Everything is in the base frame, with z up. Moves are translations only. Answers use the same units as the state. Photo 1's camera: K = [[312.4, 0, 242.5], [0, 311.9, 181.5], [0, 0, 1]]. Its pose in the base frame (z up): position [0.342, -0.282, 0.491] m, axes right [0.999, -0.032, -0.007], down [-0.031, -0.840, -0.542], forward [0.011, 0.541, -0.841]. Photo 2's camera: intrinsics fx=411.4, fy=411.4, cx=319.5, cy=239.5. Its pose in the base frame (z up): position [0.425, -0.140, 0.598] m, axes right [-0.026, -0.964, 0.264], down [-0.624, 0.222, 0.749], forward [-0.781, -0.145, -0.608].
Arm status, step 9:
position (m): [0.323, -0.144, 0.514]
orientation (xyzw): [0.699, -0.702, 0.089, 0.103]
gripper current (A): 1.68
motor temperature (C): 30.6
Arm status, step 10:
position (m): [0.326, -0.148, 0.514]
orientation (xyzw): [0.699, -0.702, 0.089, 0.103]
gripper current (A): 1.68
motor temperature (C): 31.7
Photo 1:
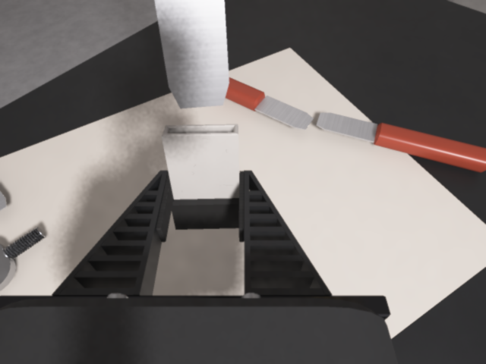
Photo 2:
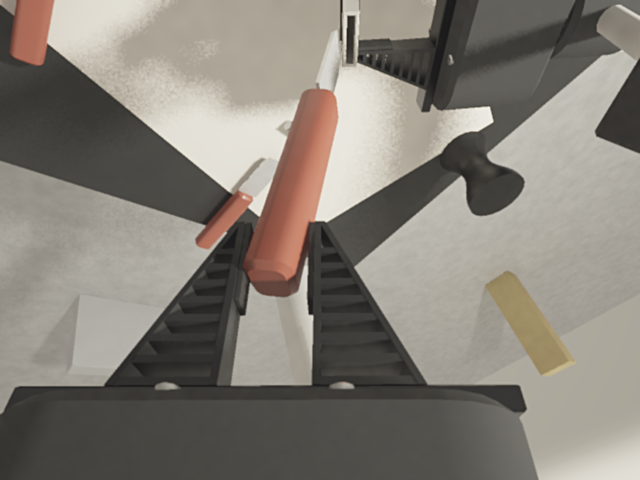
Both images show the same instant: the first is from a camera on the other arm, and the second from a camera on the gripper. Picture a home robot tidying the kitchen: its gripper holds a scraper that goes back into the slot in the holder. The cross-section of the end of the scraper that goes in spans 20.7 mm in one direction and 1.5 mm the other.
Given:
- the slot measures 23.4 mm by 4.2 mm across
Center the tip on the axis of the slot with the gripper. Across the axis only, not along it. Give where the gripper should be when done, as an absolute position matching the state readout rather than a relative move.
[0.326, -0.154, 0.516]

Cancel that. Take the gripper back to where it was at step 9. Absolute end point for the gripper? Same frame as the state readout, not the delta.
[0.323, -0.144, 0.514]

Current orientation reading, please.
[0.699, -0.702, 0.089, 0.103]
